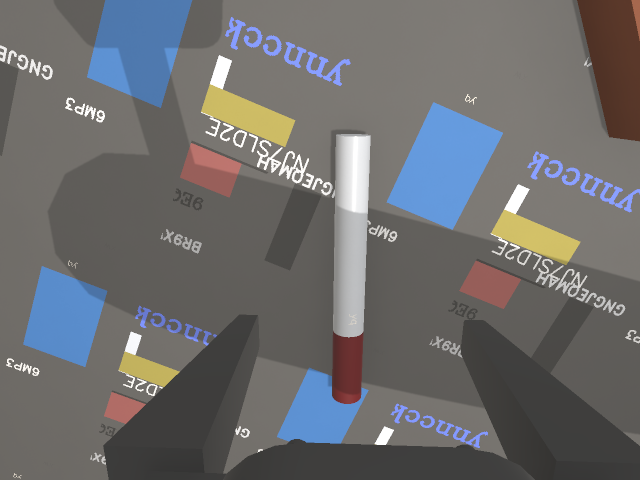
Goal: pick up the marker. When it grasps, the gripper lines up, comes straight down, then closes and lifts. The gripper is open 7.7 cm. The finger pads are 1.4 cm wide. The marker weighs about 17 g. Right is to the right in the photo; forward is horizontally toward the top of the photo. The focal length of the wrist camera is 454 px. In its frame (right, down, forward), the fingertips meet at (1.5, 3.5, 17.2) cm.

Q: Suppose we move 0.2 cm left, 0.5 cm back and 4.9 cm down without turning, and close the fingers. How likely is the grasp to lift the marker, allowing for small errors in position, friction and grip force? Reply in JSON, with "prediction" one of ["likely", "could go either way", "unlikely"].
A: {"prediction": "unlikely"}
